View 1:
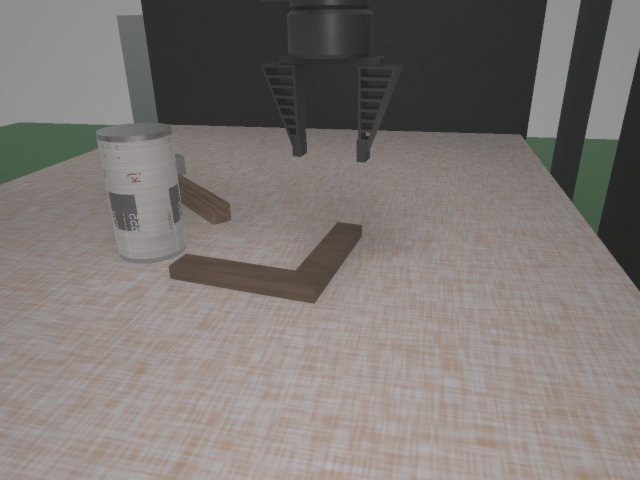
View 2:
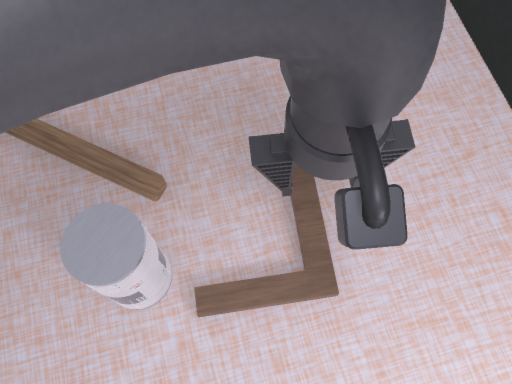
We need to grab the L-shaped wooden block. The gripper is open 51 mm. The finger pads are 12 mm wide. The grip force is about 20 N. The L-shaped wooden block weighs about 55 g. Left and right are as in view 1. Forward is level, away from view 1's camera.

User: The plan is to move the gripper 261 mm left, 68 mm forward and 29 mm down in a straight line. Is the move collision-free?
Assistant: No
